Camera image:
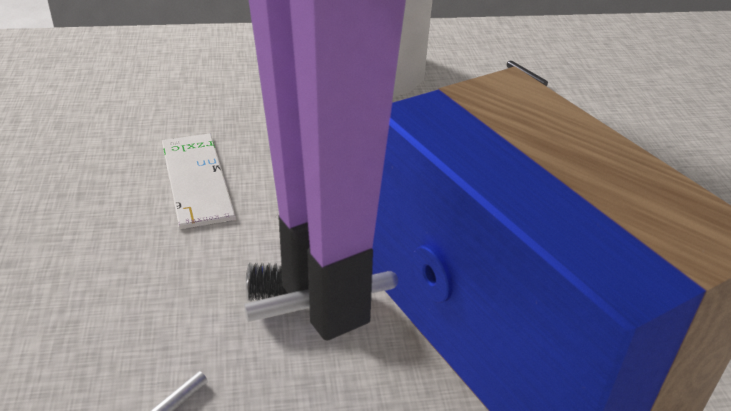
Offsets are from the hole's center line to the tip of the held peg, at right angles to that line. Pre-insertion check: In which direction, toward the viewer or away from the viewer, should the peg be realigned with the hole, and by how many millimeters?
Toward the viewer, 2 mm

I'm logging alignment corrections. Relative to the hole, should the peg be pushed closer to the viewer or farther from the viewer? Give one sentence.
It should be pushed closer to the viewer.

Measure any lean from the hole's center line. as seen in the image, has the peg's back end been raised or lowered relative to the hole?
it's been raised.

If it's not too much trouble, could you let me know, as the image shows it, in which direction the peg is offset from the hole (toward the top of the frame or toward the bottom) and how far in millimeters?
Toward the top of the frame, 3 mm

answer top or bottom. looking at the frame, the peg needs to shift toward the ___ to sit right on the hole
bottom

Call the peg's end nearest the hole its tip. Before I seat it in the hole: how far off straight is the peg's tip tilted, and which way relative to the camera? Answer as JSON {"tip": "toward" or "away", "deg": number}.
{"tip": "toward", "deg": 9}

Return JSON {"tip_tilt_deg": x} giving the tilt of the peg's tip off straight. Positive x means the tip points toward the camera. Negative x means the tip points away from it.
{"tip_tilt_deg": 9}
